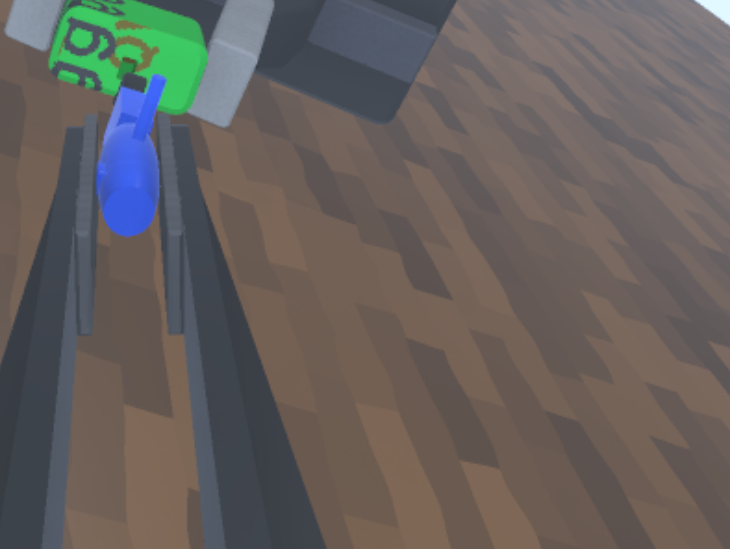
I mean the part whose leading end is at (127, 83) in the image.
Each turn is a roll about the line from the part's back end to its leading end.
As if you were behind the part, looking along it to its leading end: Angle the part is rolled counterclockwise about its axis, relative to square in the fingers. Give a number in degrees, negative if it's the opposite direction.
-19.0
